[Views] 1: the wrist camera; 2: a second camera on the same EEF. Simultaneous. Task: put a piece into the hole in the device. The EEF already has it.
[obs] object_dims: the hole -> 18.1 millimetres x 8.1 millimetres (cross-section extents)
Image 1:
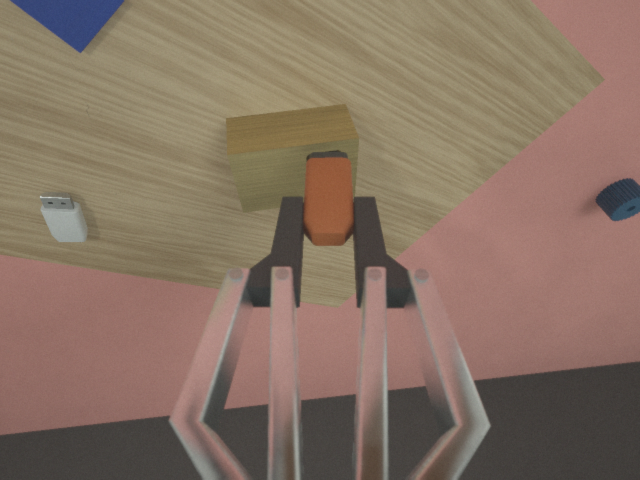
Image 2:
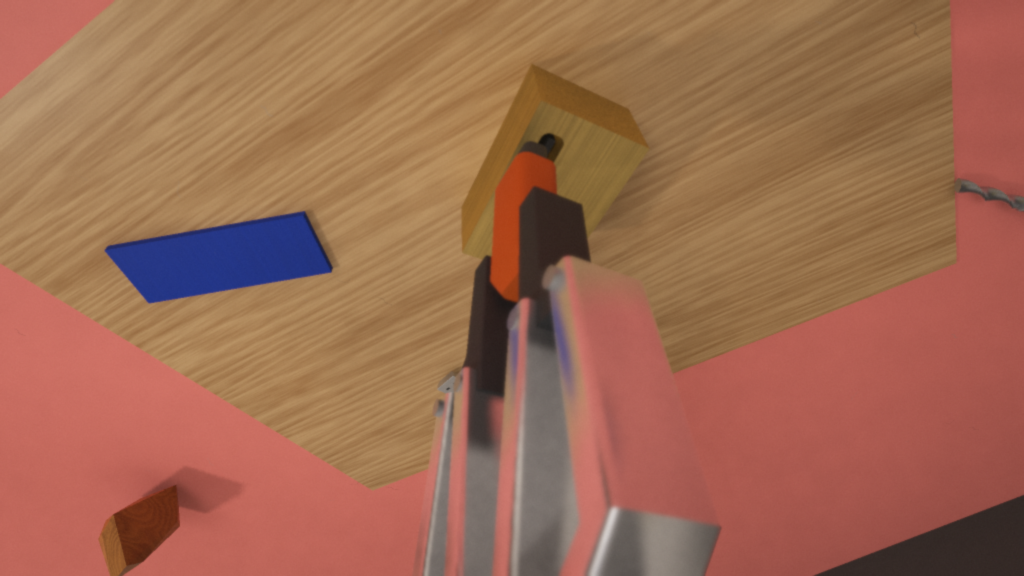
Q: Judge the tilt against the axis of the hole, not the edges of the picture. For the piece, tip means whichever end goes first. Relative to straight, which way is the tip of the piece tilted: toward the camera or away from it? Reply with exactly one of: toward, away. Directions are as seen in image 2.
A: toward
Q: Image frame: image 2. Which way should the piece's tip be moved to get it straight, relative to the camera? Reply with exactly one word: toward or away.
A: away
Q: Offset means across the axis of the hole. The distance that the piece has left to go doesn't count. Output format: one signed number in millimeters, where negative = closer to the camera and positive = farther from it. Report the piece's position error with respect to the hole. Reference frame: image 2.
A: -4.9
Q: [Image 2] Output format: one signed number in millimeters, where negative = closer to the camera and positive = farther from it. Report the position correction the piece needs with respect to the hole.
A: 4.9
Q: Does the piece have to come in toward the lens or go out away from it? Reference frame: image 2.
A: out
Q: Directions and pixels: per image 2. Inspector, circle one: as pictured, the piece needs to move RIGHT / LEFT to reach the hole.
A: Right
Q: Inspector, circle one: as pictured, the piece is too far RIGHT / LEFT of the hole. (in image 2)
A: Left
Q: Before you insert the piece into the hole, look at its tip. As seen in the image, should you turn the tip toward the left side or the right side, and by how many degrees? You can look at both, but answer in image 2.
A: The left side, 7 degrees
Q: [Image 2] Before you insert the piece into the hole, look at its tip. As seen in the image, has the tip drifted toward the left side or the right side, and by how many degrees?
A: The right side, 7 degrees
